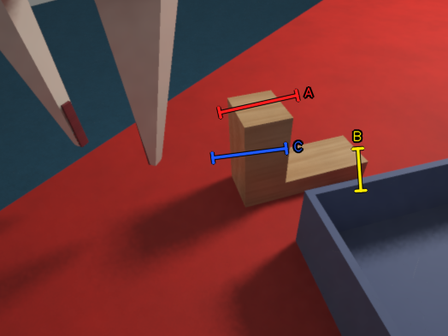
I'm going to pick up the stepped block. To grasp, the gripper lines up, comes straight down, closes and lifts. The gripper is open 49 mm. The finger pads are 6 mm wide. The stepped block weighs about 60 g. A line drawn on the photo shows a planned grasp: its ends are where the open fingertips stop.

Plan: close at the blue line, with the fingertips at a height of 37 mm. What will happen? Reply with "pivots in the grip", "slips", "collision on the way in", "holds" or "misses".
holds
